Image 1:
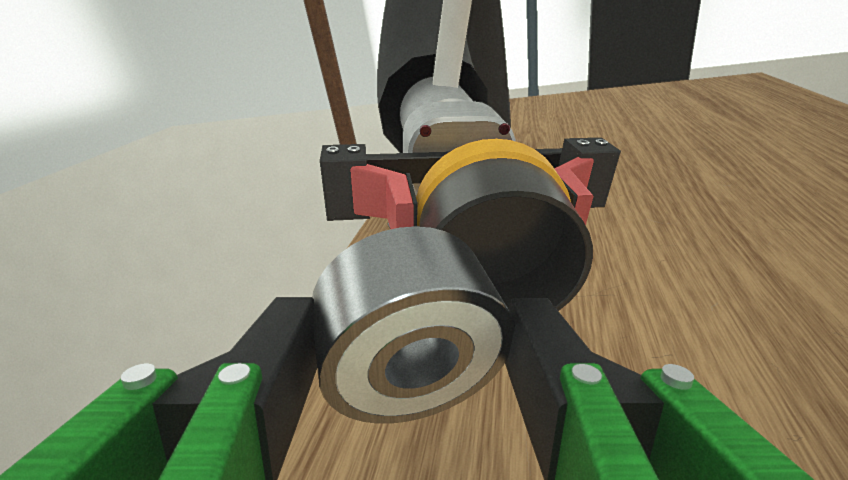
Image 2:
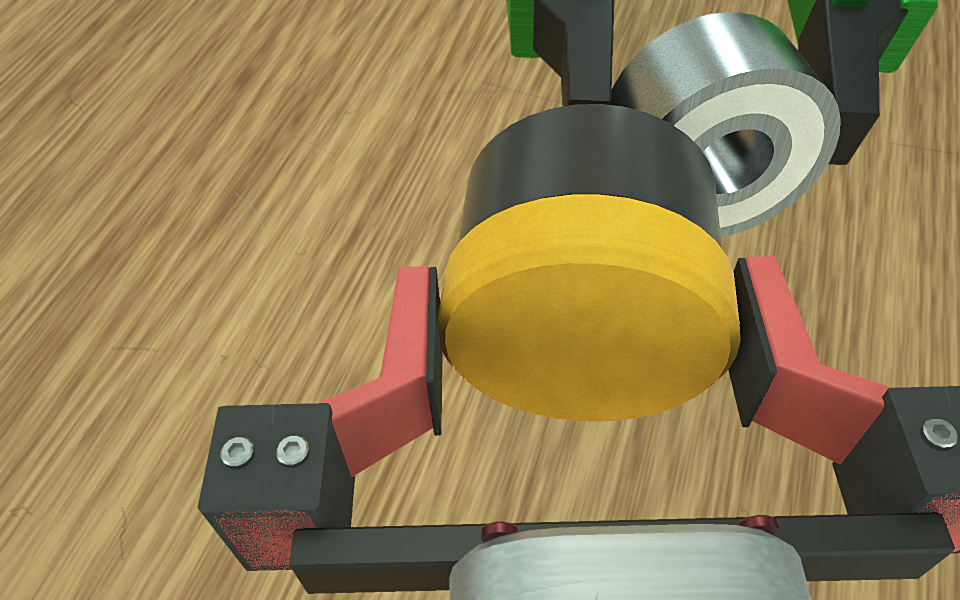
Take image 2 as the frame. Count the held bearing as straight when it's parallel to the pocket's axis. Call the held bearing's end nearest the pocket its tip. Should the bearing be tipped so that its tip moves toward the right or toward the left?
Its tip should move toward the left.
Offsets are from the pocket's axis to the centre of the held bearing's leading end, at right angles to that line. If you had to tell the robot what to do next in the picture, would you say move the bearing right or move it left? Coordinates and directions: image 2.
I'd say move it left.
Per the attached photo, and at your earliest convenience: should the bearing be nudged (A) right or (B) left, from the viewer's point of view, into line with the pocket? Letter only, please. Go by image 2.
B
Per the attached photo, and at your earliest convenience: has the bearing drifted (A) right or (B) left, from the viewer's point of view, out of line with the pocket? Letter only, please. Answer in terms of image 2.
A
